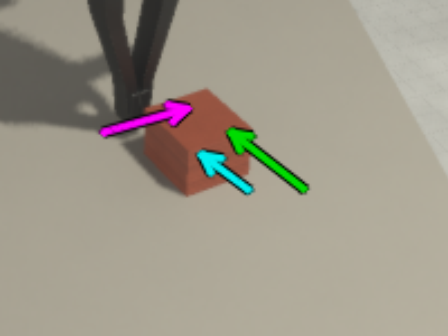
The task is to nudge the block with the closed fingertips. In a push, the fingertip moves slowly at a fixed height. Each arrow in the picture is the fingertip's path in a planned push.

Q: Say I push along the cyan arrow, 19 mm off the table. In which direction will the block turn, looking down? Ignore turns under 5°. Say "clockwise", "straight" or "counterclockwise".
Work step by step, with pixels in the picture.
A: The push goes from [248, 189] to [202, 155].
In the picture, it goes mostly left.
The center of mass is at [196, 141]. Projected to the push's height, it's at [197, 134].
The push's line passes below the center of mass.
Pushing left, below the center of mass, turns it clockwise.
Answer: clockwise
